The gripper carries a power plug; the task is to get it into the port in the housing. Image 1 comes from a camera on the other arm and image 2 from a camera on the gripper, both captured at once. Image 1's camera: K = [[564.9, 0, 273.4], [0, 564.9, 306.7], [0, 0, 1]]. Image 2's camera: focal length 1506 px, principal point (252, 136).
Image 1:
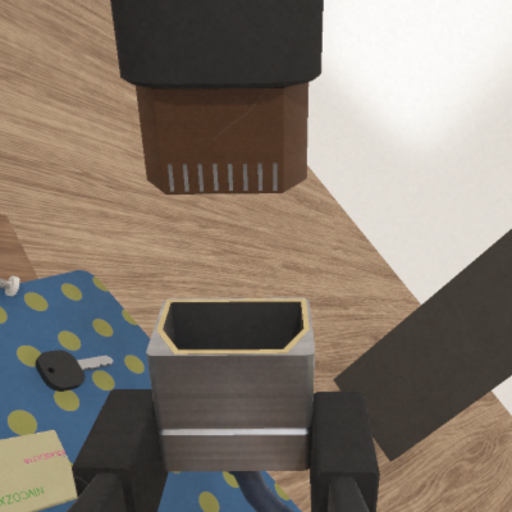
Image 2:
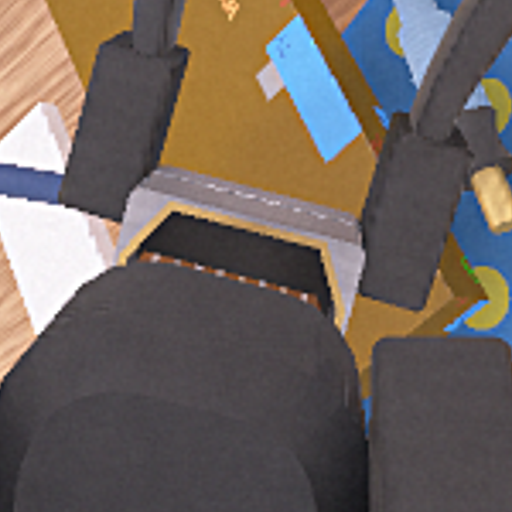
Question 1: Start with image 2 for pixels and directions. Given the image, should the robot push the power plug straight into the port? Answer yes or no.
Yes. It's lined up and straight, so push it straight in.
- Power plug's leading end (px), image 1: (227, 177)
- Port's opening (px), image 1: (233, 324)
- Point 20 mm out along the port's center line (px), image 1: (228, 205)
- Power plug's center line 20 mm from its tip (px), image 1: (219, 18)
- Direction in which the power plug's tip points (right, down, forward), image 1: [0.01, 0.87, 0.50]
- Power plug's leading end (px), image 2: (211, 351)
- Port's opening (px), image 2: (228, 297)
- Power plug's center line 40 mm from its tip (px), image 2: (167, 499)
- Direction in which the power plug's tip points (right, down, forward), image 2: [0.04, -0.09, 1.00]
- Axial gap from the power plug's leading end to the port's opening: 24.0 mm
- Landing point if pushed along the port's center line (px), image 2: (227, 299)
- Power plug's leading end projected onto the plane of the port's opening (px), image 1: (234, 323)
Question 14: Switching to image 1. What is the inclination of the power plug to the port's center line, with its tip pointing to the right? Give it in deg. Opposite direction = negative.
+0.2
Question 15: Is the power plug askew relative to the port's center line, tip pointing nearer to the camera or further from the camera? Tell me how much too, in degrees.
0.0°
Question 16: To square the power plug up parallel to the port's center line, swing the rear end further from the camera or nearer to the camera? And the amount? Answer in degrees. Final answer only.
0.0°
